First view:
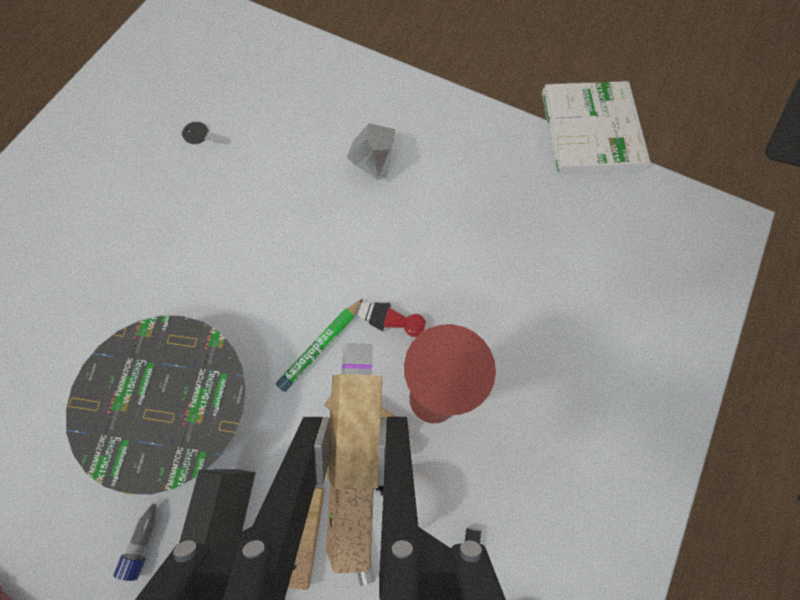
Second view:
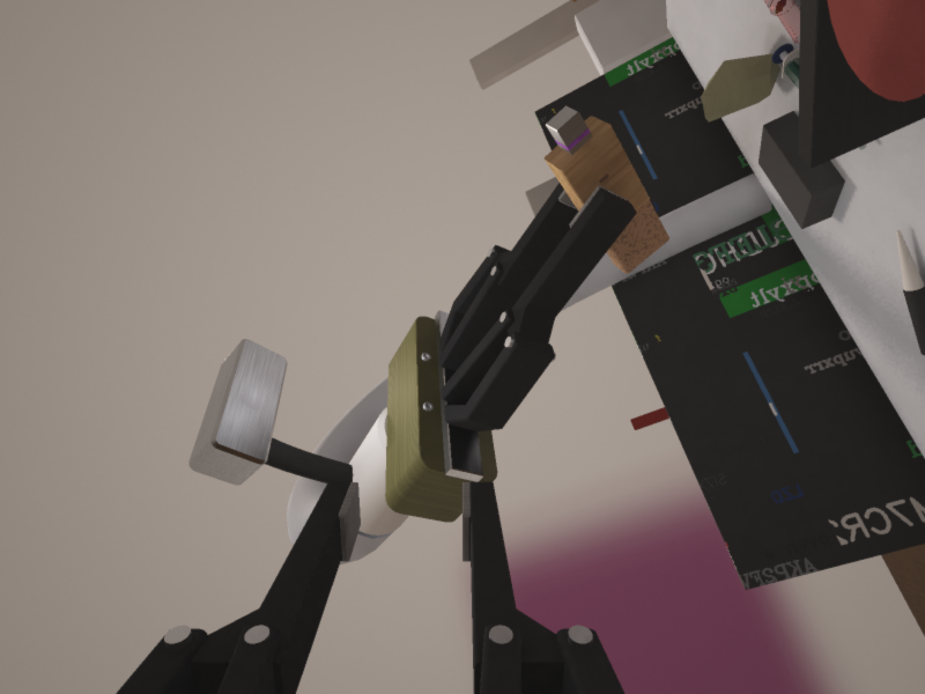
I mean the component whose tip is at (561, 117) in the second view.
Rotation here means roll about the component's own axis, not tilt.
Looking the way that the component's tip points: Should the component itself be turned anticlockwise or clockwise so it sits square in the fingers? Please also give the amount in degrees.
anticlockwise, 15.4 deg
